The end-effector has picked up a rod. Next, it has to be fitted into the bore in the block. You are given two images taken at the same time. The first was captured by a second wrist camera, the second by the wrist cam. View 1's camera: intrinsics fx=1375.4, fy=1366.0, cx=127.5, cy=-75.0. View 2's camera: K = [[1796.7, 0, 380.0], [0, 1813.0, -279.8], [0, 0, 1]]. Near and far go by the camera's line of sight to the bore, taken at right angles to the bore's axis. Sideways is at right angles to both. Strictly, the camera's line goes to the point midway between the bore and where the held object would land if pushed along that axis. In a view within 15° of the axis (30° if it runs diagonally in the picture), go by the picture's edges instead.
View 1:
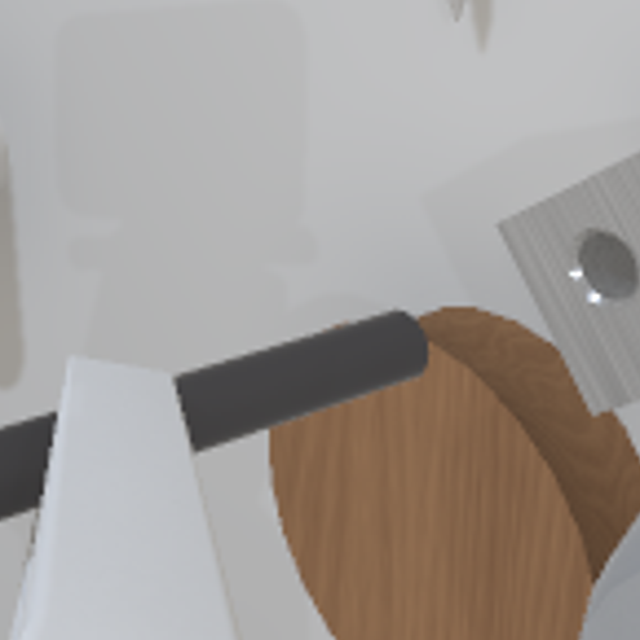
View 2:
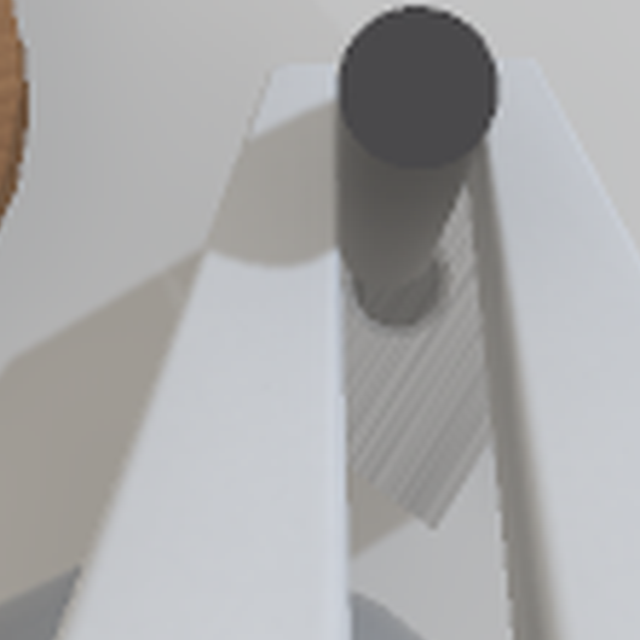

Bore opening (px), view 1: [603, 268]
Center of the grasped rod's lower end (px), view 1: [403, 344]
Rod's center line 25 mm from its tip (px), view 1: [233, 398]
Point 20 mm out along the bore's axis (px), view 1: [503, 312]
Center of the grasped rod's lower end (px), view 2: [386, 237]
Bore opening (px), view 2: [397, 280]
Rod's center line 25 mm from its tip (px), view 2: [396, 191]
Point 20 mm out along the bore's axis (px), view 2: [391, 267]
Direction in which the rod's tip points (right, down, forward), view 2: [-0.02, 0.38, 0.92]
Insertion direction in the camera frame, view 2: [0.03, 0.34, 0.94]
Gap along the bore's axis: 36.1 mm
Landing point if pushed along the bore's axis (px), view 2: [397, 264]
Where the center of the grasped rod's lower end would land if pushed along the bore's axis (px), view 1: [595, 261]
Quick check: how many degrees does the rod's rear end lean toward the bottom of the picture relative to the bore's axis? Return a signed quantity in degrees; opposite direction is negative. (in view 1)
-4
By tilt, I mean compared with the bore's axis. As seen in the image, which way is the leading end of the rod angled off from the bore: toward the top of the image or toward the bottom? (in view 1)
bottom
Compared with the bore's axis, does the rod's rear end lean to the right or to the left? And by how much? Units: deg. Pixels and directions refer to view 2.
3° right
